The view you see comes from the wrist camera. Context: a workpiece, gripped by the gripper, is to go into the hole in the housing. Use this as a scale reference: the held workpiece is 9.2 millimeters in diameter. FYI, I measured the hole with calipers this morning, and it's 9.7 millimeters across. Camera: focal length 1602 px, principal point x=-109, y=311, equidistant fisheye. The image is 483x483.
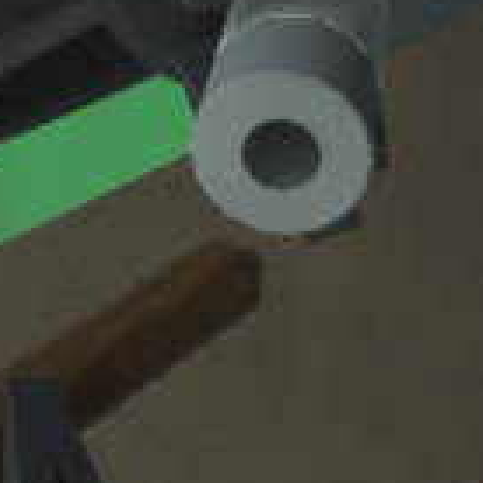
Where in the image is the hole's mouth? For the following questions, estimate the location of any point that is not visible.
x=281, y=155
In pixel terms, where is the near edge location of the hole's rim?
x=289, y=120
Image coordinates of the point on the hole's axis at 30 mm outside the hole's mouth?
x=252, y=291
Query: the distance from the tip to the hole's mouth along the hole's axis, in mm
28.1
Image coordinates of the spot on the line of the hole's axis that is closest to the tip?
x=254, y=281
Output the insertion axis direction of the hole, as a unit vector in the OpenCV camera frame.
[0.30, -0.55, 0.78]
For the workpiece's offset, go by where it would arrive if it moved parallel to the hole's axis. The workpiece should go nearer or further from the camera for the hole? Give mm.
Further, 2.8 mm.
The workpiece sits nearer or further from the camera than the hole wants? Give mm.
Nearer, 2.8 mm.
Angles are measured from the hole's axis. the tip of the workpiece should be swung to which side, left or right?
left
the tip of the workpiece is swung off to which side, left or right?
right
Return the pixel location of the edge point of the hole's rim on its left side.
x=242, y=146
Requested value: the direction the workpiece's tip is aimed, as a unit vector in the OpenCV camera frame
[0.73, -0.41, 0.54]
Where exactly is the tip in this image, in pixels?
x=256, y=259
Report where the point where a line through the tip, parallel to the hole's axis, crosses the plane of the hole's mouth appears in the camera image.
x=283, y=134
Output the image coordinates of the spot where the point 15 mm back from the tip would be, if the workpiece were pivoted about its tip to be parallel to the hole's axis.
x=238, y=341
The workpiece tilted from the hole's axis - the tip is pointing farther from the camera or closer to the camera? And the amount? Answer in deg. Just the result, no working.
3° closer
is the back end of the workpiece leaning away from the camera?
yes
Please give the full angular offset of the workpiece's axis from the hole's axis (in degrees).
29
